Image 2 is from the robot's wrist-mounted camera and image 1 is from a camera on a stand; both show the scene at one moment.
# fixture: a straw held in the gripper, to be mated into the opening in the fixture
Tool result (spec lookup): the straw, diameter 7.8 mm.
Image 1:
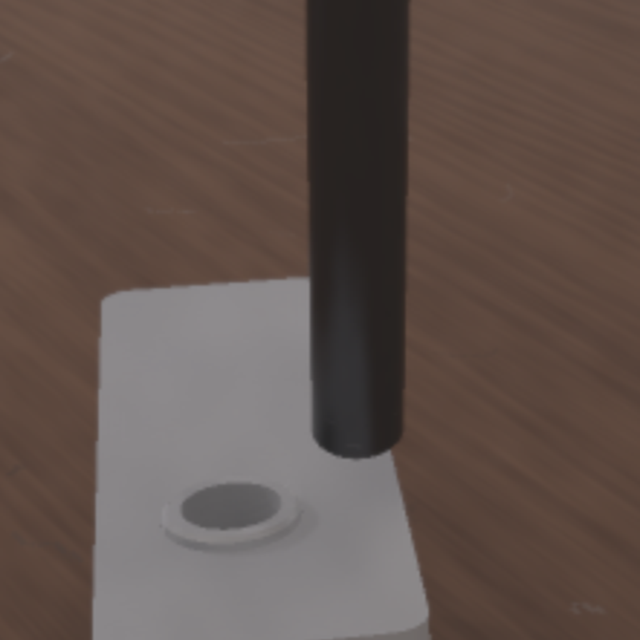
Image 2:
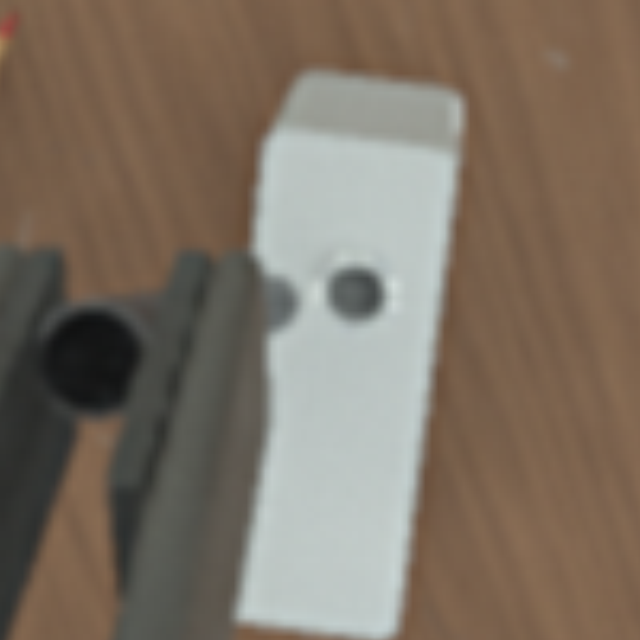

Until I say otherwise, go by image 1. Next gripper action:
Tilt the straw's rear end 17° away from the viewer, pivoting on its leading end. Move the straw 10.8 mm to the left and 1.4 mm toward the viewer. Then guide it straight in.
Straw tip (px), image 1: (357, 427)
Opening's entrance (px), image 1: (231, 505)
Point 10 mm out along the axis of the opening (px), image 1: (225, 397)
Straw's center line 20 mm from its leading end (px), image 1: (357, 242)
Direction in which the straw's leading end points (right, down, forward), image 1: [-0.07, 0.83, 0.55]
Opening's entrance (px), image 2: (355, 294)
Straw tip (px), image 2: (270, 302)
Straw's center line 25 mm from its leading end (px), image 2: (252, 308)
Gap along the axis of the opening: 5.8 mm
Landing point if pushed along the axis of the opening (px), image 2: (275, 289)
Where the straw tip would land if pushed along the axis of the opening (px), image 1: (359, 489)
